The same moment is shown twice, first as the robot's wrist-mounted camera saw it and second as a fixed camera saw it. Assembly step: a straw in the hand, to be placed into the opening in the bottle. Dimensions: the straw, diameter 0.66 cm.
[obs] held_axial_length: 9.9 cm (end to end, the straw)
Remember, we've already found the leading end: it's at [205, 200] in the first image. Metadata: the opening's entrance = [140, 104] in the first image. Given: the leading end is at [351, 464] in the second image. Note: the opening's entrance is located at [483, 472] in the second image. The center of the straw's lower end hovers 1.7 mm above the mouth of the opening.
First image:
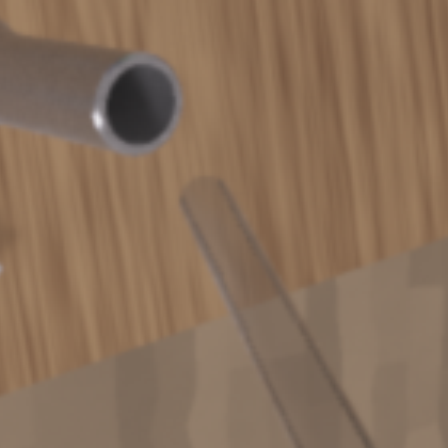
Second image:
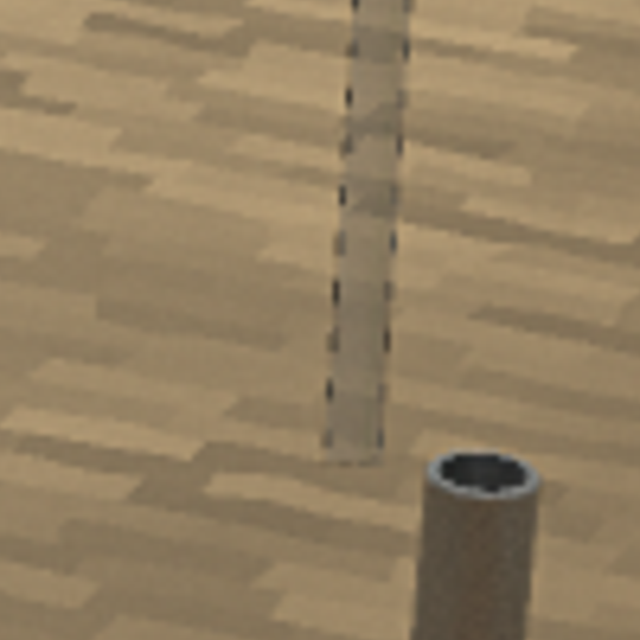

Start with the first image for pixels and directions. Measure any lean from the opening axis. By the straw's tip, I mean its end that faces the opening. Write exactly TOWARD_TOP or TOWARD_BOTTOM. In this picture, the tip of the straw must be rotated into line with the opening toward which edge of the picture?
TOWARD_BOTTOM
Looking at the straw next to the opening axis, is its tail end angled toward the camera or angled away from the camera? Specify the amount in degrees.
Toward, 23.6 degrees
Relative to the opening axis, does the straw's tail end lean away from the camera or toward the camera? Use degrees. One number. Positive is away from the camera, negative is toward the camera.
-23.6
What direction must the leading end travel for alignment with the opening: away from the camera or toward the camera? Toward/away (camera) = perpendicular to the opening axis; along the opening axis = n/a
Toward
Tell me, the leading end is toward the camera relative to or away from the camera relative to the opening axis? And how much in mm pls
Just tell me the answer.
Away, 11.9 mm
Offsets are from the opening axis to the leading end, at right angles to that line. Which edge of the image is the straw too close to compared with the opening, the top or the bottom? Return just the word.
bottom
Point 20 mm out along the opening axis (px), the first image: [243, 125]
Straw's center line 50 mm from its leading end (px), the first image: [295, 373]
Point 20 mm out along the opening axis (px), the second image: [498, 307]
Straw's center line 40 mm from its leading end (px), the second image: [375, 108]
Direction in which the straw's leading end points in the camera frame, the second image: [-0.06, 1.00, -0.05]
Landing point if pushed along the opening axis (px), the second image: [350, 478]
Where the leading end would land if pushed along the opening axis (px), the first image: [197, 197]
